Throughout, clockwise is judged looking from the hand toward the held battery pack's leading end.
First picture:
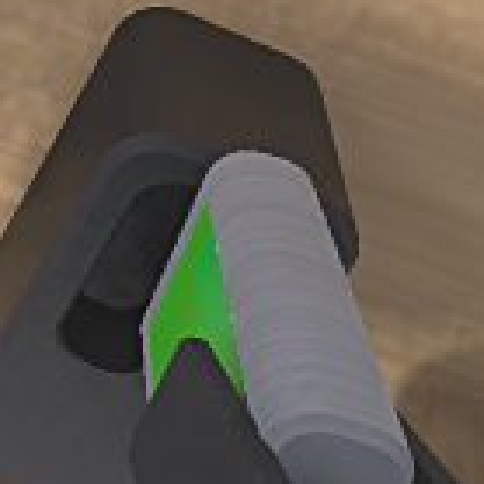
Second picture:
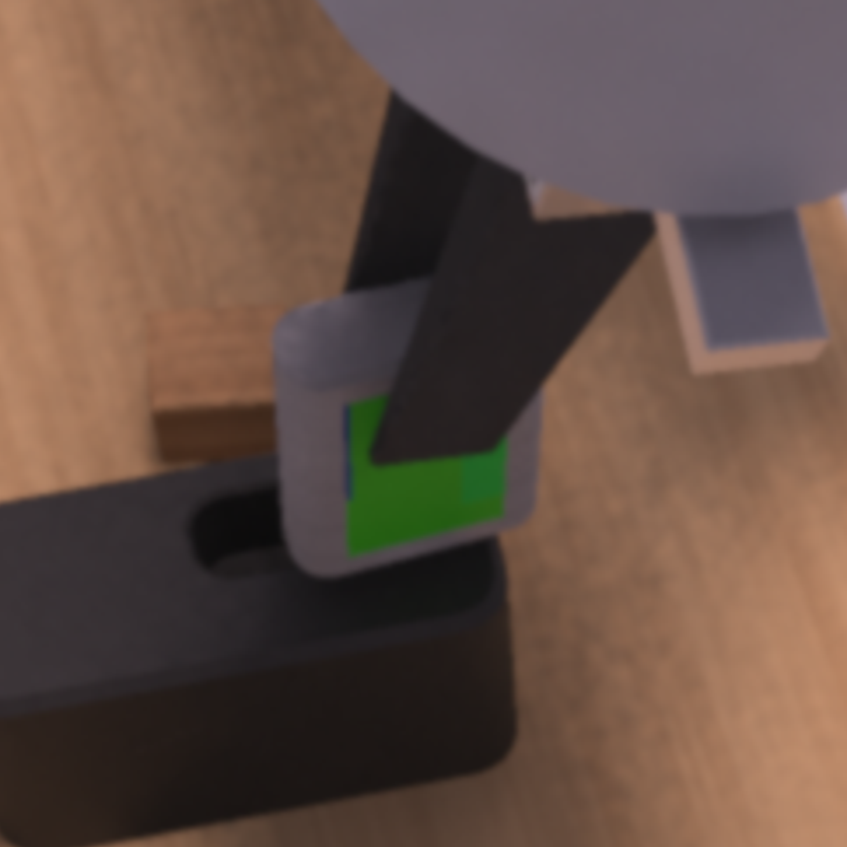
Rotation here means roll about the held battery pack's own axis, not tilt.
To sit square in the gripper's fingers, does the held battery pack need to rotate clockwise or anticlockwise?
clockwise
